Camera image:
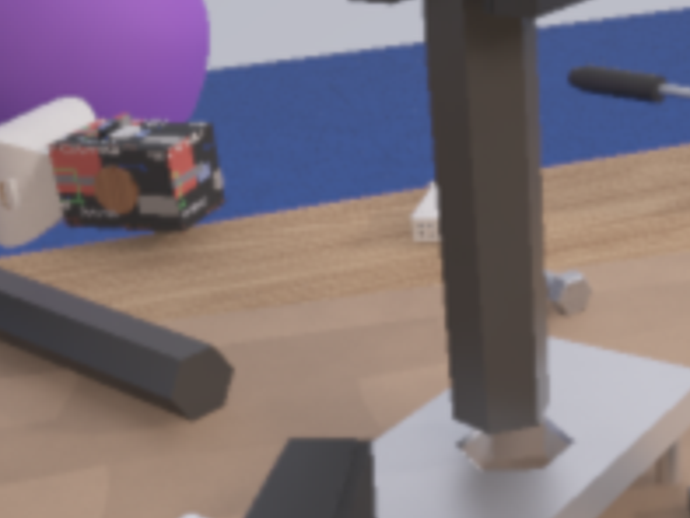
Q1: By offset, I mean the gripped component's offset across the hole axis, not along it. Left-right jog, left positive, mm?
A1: -2 mm

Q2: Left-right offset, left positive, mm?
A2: 2 mm

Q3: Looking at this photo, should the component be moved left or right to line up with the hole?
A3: It should be moved right.

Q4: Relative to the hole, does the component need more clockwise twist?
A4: Yes.

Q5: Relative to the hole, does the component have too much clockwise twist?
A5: No.

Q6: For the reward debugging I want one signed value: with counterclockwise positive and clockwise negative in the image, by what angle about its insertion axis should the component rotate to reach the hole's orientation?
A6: -19°
